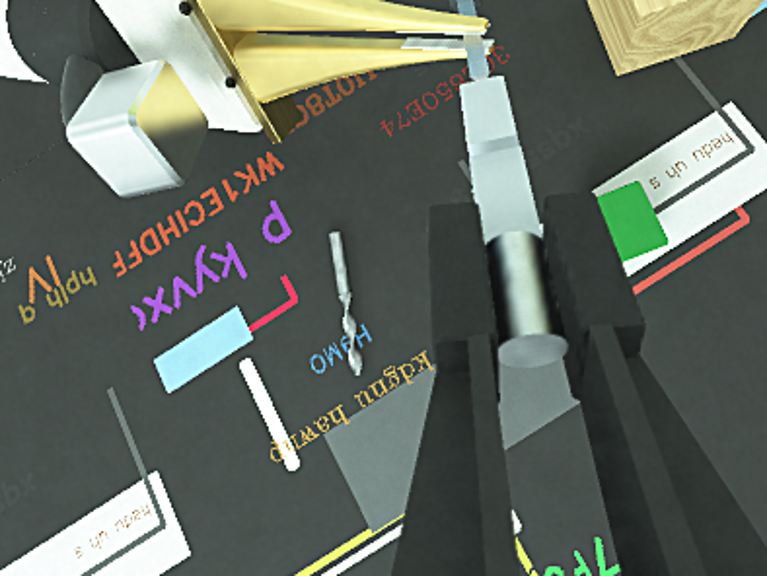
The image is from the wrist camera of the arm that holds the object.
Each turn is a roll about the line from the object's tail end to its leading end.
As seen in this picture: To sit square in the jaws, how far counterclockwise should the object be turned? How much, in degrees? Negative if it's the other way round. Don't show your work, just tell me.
-9.3
